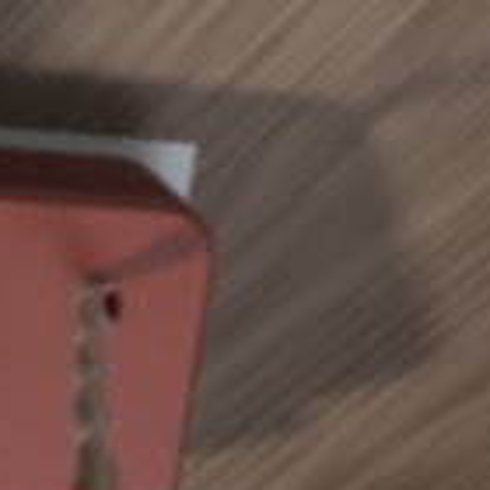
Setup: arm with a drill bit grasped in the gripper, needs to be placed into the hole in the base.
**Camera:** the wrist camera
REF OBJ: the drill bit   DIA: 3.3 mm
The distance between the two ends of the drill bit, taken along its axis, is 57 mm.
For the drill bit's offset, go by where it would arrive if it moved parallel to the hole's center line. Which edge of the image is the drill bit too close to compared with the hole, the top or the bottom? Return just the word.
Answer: top

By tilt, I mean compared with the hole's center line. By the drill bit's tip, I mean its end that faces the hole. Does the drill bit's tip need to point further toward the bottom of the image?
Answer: Yes

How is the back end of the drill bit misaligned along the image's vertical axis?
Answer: Tilted down

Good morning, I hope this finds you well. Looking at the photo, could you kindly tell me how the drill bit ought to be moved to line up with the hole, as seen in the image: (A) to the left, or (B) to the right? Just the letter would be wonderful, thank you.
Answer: B

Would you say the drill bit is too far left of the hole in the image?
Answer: Yes

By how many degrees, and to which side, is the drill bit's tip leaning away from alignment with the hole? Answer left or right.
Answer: 15 degrees, right

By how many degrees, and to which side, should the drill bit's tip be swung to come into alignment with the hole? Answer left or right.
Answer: 15 degrees, left

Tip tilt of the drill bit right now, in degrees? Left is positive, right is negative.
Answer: -15°
